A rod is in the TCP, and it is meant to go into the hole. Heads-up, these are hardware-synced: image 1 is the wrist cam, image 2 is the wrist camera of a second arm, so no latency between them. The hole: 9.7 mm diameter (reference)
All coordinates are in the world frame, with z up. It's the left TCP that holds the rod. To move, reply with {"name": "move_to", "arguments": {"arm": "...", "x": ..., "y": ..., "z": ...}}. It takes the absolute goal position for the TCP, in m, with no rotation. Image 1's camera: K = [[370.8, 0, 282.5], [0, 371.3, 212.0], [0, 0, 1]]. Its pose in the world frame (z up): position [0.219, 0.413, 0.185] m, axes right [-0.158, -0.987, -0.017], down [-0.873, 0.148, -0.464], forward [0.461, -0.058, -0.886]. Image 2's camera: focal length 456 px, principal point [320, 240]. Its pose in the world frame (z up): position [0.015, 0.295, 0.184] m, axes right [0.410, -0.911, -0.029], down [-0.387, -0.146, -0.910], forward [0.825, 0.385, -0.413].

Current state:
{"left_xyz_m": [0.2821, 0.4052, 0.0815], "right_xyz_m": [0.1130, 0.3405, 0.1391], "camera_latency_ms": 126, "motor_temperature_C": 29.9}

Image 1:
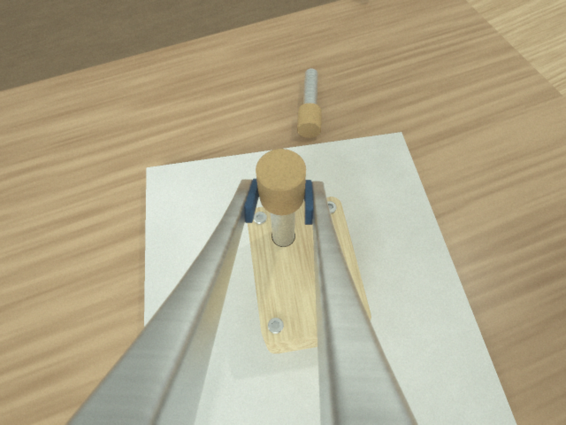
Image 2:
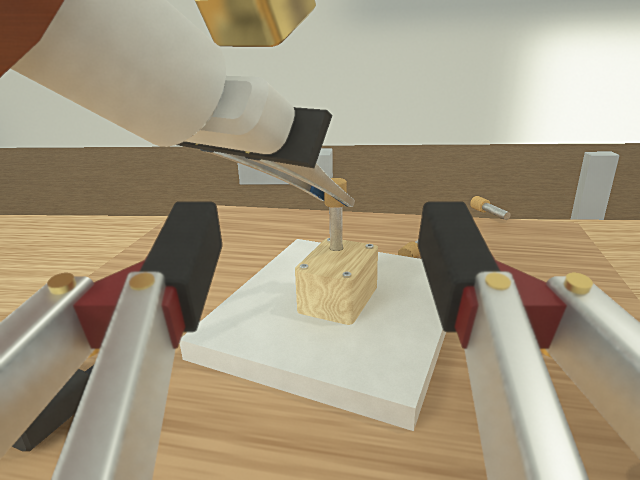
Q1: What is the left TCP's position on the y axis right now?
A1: 0.4052

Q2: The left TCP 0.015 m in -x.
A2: {"name": "move_to", "arguments": {"arm": "left", "x": 0.2671, "y": 0.4052, "z": 0.0815}}

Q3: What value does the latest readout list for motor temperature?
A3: 29.9 C
